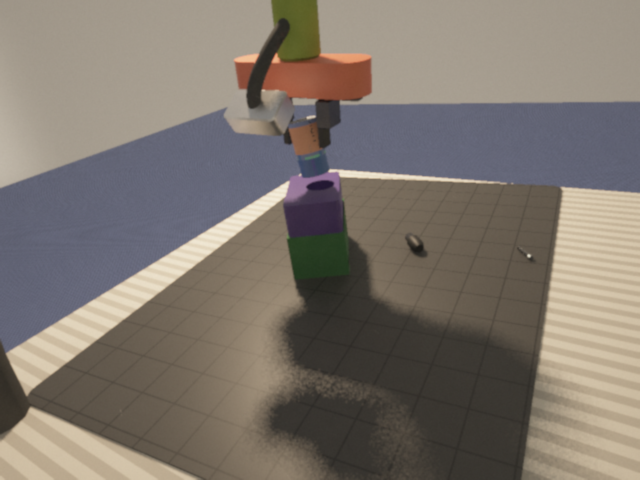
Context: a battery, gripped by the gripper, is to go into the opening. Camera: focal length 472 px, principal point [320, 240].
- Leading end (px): [315, 173]
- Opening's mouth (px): [320, 185]
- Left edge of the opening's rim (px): [306, 187]
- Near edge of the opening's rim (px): [321, 190]
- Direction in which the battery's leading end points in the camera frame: [0.24, 0.91, 0.34]
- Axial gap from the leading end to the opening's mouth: 16.9 mm
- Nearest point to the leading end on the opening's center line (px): [318, 171]
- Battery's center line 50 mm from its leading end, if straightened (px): [309, 129]
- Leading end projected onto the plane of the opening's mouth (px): [317, 187]
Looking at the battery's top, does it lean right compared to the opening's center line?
No
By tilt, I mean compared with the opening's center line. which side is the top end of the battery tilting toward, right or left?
left
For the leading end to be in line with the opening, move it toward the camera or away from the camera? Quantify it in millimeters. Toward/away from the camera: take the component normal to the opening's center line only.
Unclear from this view: somewhere between 1.0 mm away and 15.0 mm away. A closer look or another angle would help.
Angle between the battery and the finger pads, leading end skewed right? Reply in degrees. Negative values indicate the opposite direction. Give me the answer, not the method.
13
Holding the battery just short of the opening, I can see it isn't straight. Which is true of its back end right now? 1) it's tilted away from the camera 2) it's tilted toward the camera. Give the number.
1
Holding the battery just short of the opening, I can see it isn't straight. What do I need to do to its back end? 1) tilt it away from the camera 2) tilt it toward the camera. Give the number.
2
